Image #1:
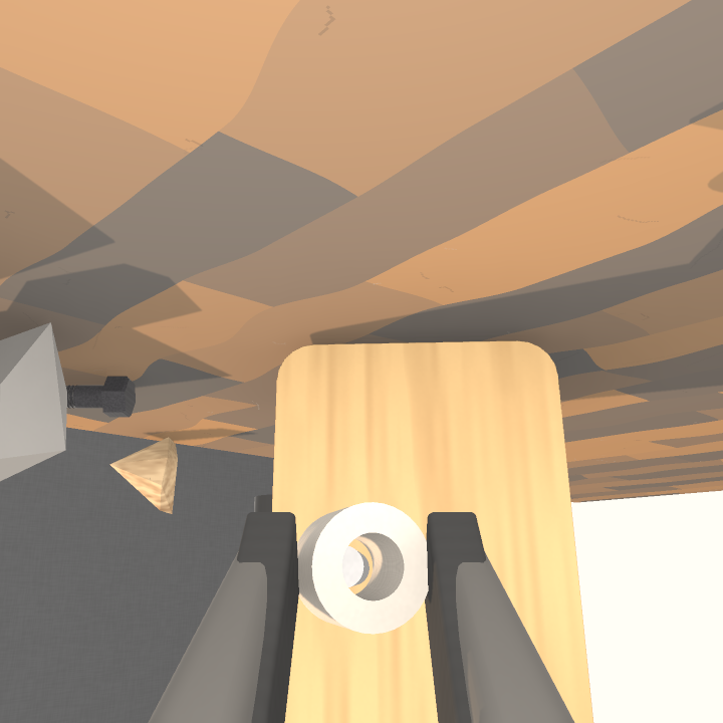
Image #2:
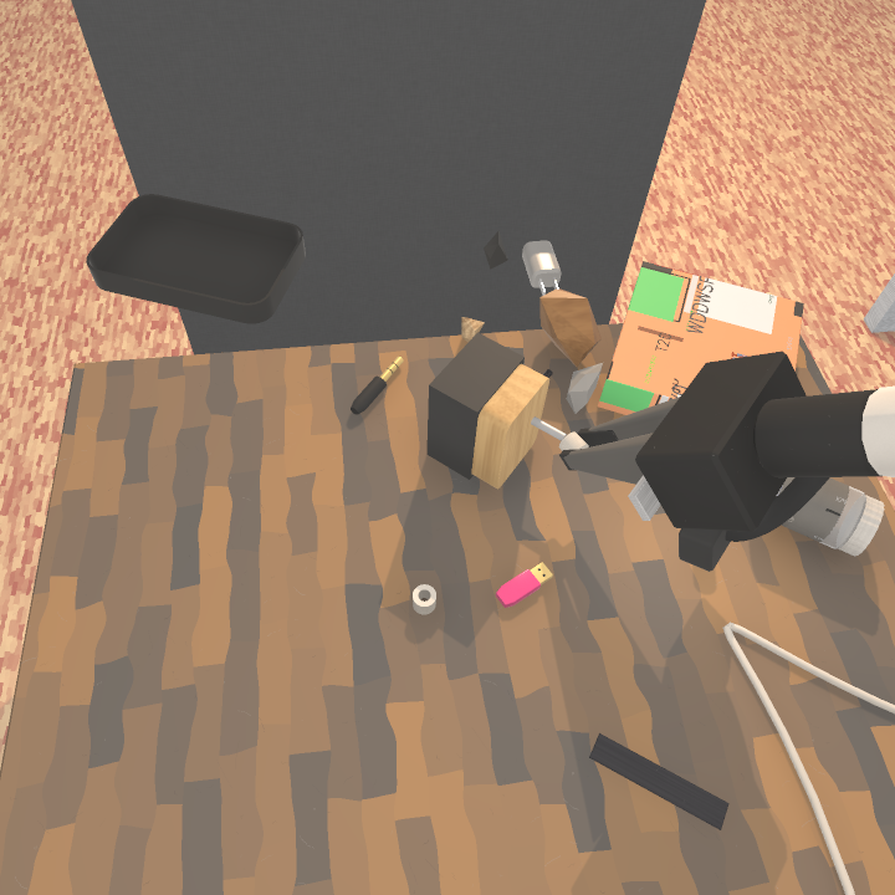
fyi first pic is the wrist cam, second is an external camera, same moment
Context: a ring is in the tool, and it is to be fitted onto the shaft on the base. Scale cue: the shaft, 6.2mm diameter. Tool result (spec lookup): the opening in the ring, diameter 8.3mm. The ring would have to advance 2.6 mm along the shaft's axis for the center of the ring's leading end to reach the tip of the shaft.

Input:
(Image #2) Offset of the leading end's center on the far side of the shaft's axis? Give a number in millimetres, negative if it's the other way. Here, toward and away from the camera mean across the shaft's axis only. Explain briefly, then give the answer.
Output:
Leading end at (567, 440), shaft at (564, 437)
Gap along the axis ≈ 2.6 mm
Pushed straight on, it lands at (564, 438)
Its miss has a component of 0.1 px towards the camera
Scale that way ≈ 0.25 px/mm
Offset = 0.1 / 0.25 = 0.4 mm
Answer: -0.4
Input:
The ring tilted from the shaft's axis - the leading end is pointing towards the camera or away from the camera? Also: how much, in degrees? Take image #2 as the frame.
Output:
Away, 12 degrees
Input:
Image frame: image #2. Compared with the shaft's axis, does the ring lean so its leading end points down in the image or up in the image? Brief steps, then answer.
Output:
Leading end at (567, 440)
10 mm back along its center line: (576, 449)
If it were straight, that would be at (579, 446)
The difference has a component of 3.6 px down in the image
At about 1.41 px/mm, that's 3.6 / 1.41 = 2.6 mm
Its back end leans asin(2.6 / 10) = 15° that way, so its leading end points up in the image
Answer: Up
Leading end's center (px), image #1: (345, 566)
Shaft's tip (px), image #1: (343, 566)
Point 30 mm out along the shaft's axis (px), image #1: (323, 563)
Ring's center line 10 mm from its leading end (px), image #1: (365, 566)
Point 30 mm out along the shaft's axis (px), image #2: (601, 458)
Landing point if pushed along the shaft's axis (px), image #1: (346, 566)
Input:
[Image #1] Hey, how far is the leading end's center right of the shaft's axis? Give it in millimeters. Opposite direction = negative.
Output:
0.5
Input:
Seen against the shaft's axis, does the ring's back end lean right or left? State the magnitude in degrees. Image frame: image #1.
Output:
Right, 19 degrees
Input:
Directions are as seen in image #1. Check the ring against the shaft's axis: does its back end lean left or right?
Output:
Right
